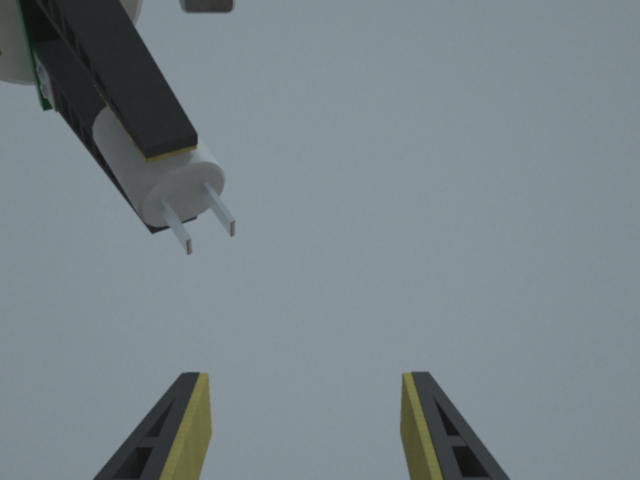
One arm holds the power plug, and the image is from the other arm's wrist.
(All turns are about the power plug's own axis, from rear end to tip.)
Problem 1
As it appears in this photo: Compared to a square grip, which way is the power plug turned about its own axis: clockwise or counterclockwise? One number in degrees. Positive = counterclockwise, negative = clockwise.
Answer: 4

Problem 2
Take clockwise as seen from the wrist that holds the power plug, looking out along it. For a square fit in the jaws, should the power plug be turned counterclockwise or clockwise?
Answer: Counterclockwise
